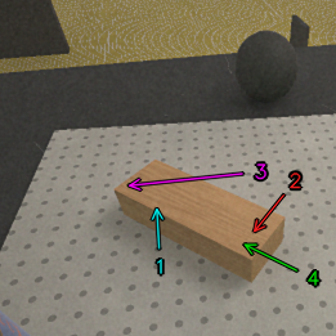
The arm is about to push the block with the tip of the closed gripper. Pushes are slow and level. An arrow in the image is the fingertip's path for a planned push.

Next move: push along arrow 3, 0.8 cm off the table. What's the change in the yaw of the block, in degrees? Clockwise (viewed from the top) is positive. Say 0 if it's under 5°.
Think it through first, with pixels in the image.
The push goes from (242, 173) to (129, 185).
In the image, it goes mostly left.
The center of mass is at (199, 215).
The push's line passes above the center of mass.
Pushing left, above the center of mass, turns it counterclockwise.
Answer: -19
